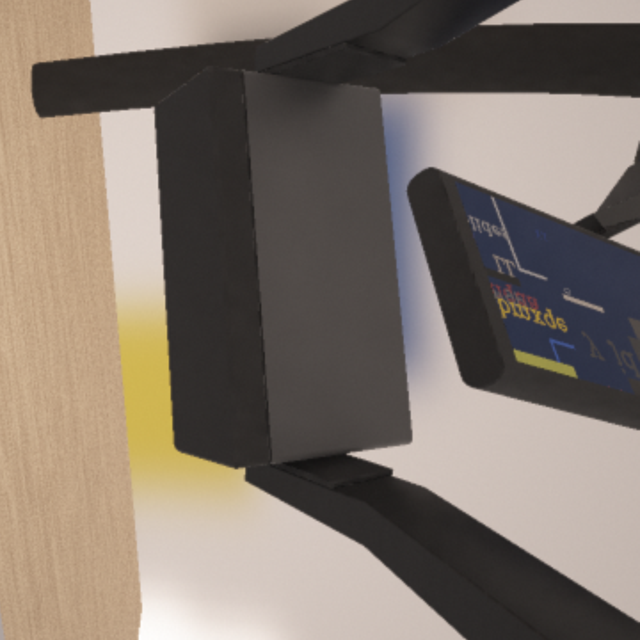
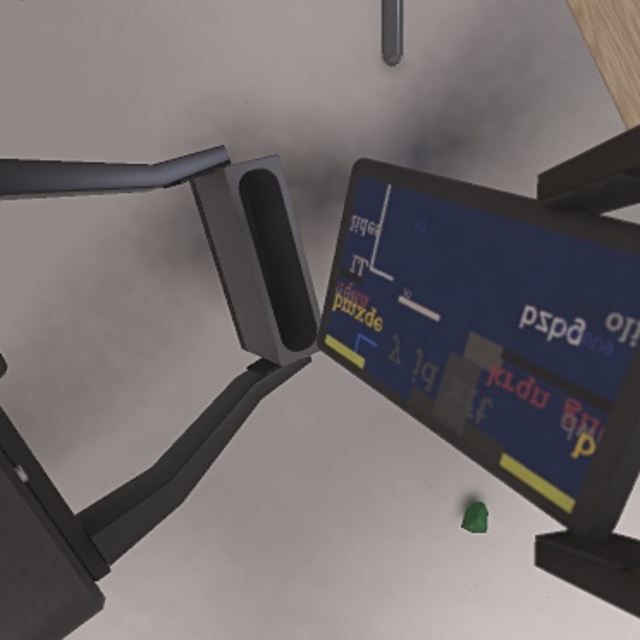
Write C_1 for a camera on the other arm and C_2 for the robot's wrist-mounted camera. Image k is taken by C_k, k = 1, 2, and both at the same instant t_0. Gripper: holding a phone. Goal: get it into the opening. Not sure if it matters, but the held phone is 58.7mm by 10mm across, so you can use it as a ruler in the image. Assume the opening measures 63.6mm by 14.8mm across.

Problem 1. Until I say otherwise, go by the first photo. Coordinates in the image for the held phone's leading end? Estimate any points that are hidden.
[448, 268]
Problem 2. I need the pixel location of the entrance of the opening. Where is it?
[355, 267]
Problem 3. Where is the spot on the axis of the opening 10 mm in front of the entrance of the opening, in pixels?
[391, 267]
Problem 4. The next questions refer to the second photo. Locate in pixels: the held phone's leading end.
[346, 260]
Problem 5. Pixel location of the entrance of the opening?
[280, 264]
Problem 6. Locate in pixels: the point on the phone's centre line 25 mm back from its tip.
[397, 284]
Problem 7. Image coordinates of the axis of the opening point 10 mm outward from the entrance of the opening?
[292, 265]
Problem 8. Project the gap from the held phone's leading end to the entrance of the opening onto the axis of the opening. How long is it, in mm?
35.3 mm
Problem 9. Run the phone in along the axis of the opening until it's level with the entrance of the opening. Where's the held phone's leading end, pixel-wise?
[295, 258]
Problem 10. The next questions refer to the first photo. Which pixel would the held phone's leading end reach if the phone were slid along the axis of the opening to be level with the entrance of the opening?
[332, 268]
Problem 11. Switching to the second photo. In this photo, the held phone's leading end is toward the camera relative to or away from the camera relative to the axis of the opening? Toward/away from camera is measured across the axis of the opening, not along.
Away
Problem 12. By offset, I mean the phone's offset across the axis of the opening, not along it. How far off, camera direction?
5.6 mm too far from the camera.
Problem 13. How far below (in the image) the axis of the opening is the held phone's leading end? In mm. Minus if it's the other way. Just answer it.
-2.4
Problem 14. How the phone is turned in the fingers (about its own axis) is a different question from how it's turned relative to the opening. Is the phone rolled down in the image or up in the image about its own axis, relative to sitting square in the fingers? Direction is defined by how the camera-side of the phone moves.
Down
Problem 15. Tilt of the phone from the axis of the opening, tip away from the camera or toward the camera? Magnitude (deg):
5° toward
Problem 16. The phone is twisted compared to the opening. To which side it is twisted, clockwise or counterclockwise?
Clockwise
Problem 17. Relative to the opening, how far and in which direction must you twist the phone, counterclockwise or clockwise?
Twist it 21° counterclockwise.
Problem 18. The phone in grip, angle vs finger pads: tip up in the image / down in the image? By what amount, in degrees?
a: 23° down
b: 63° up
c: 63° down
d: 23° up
d
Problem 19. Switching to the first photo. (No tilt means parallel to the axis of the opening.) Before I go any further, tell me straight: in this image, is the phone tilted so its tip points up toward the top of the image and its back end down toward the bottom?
Yes
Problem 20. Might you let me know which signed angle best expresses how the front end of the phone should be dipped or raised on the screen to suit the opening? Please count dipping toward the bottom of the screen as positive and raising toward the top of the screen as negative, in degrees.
+14°
